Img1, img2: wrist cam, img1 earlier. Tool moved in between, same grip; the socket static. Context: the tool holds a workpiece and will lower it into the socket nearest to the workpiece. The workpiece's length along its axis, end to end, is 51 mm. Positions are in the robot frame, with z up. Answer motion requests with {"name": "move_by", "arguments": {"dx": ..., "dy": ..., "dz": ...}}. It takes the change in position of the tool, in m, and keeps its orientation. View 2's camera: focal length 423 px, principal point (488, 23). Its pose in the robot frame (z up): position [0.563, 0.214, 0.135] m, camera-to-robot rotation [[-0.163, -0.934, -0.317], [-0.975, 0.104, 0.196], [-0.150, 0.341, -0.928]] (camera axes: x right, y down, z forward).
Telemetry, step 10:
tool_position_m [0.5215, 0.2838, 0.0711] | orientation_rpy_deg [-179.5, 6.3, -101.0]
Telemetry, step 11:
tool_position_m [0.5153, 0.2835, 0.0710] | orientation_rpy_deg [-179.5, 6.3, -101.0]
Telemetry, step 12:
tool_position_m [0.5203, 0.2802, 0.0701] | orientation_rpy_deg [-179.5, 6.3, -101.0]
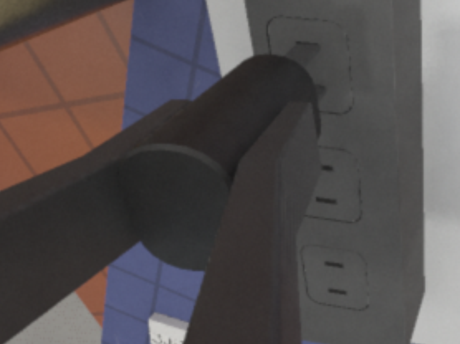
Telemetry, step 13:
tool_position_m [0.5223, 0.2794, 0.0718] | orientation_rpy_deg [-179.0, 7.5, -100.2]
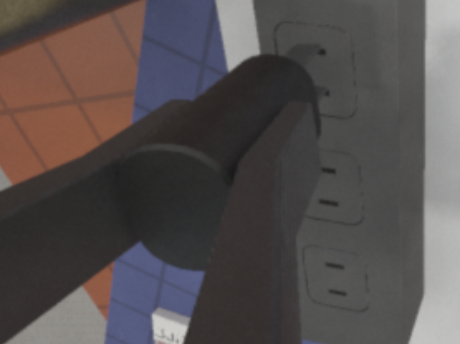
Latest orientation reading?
[-179.0, 7.5, -100.2]
